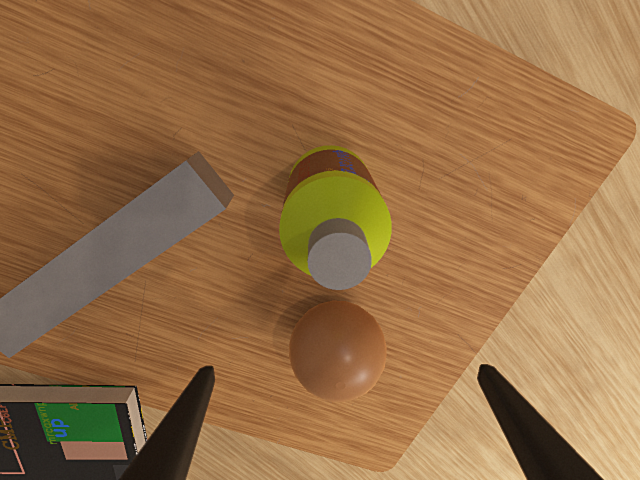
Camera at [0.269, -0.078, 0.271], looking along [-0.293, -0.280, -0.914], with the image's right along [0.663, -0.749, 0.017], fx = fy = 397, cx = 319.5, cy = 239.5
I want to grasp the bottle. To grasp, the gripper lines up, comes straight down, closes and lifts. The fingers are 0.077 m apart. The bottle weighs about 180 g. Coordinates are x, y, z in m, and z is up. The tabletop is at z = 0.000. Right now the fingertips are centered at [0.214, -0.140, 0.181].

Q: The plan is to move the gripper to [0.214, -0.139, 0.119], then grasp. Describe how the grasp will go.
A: The fingers miss it, and close on air.
